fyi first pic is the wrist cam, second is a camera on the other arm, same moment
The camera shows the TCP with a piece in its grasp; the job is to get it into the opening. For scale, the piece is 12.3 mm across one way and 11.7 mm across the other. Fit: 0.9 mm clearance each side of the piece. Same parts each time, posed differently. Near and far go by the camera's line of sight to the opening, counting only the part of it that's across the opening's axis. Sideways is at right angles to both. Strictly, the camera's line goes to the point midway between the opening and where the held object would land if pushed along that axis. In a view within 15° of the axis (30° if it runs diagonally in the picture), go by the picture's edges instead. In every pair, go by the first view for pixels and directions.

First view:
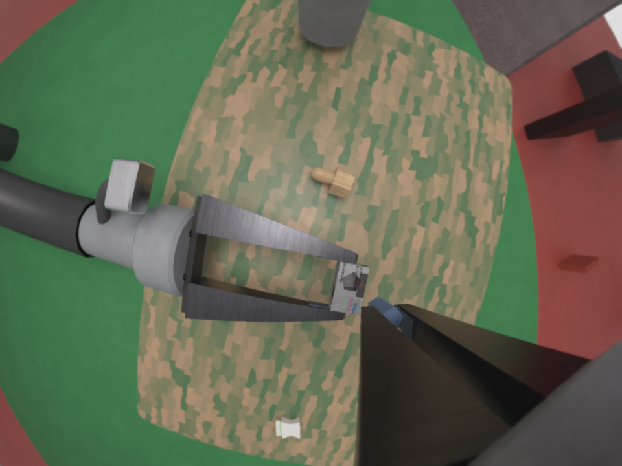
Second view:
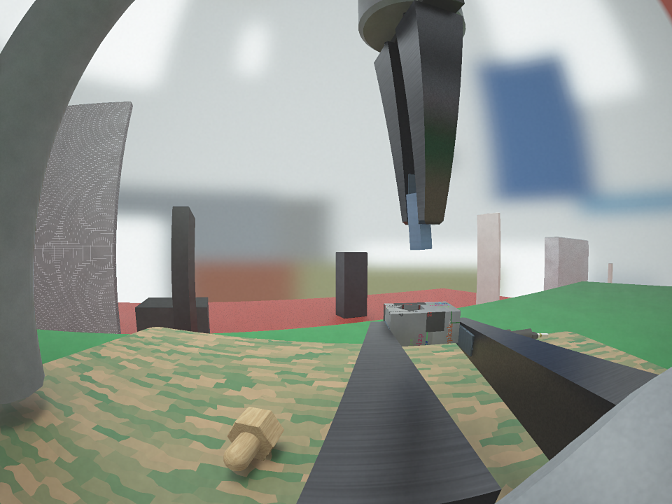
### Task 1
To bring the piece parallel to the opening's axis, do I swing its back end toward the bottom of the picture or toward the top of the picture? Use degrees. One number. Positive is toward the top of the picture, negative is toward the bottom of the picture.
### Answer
-4
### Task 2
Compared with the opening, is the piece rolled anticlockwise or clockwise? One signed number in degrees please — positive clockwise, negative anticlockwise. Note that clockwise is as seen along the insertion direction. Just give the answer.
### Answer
-4
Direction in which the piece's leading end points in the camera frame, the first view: [-0.04, 0.06, 1.00]

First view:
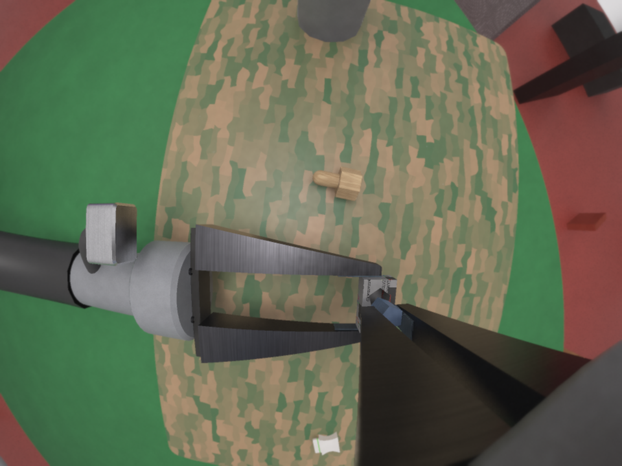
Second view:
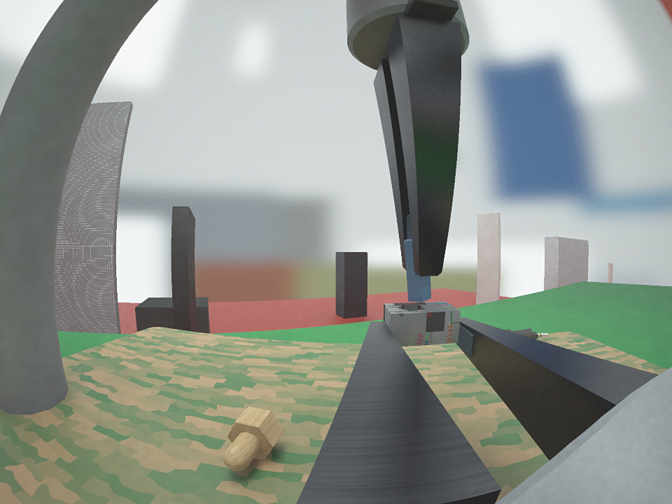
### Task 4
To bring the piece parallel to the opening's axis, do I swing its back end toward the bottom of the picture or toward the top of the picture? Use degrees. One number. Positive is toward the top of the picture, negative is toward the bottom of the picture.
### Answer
-6
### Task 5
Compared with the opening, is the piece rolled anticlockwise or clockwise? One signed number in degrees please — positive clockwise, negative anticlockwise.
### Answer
-17
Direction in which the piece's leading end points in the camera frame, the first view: [0.04, 0.07, 1.00]

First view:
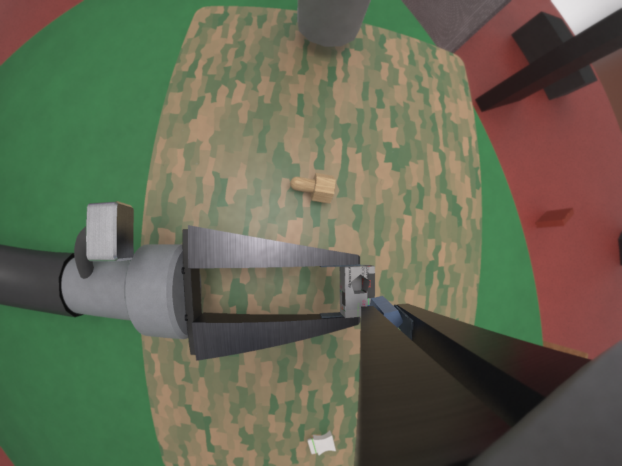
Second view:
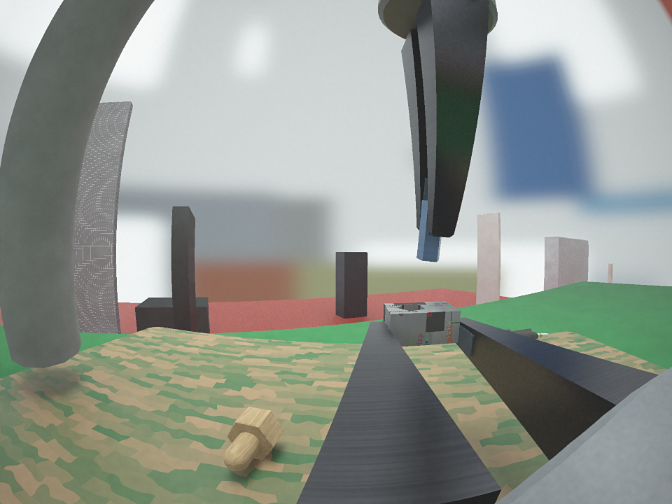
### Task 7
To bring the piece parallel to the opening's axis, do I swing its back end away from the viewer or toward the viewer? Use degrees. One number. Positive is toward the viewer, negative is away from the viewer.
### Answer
-3
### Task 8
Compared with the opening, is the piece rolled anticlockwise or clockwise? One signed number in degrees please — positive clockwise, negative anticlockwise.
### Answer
+27
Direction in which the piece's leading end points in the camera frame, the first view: [-0.01, -0.03, 1.00]

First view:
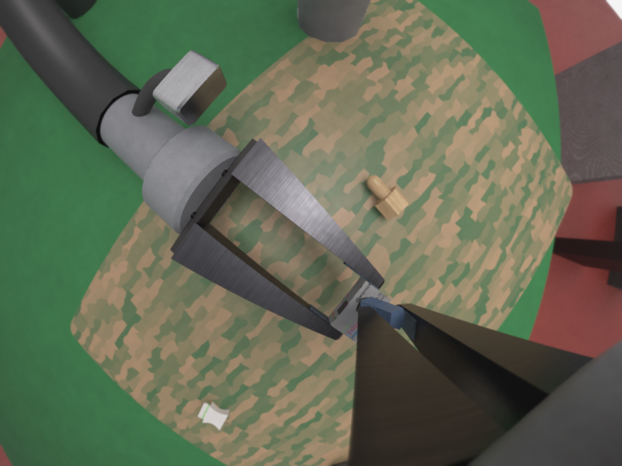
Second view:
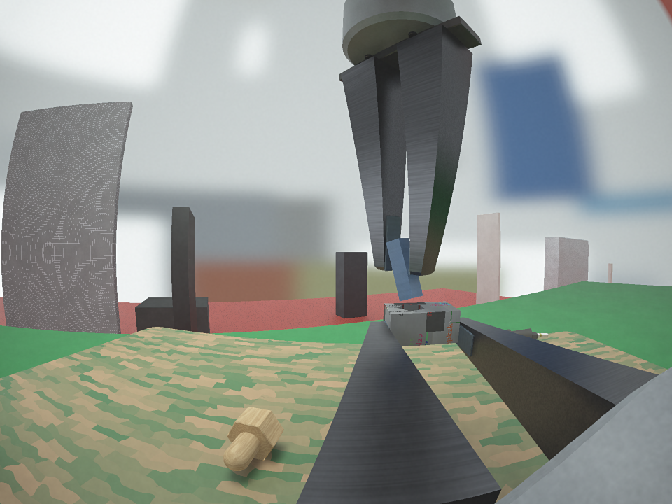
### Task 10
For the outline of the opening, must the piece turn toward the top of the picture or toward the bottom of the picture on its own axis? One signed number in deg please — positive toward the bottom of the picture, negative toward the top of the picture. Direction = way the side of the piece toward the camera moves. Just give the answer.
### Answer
-15
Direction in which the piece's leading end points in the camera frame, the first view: [-0.35, 0.00, 0.94]

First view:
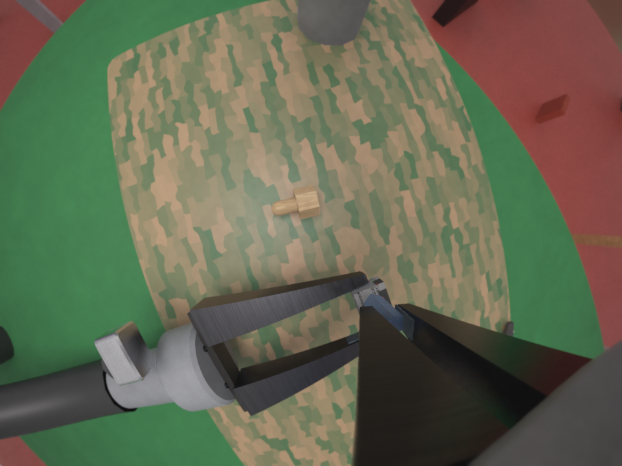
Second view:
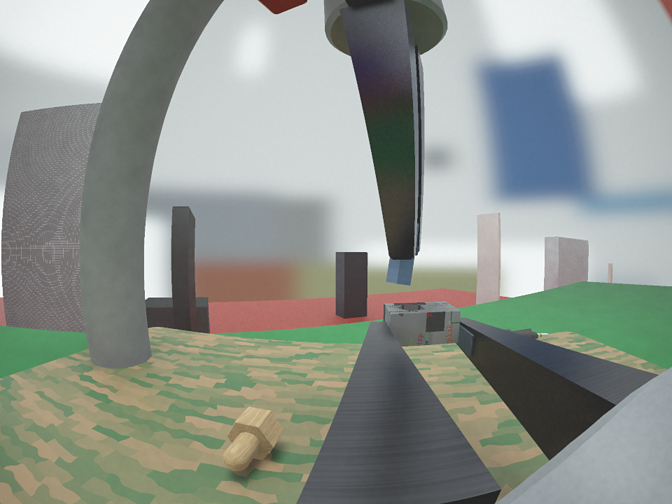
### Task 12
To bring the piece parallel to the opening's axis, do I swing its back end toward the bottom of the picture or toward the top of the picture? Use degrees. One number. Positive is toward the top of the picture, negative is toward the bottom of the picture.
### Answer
+7
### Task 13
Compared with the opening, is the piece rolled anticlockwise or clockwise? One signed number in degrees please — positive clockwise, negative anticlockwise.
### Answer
+3
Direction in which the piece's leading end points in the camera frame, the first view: [-0.18, -0.17, 0.97]
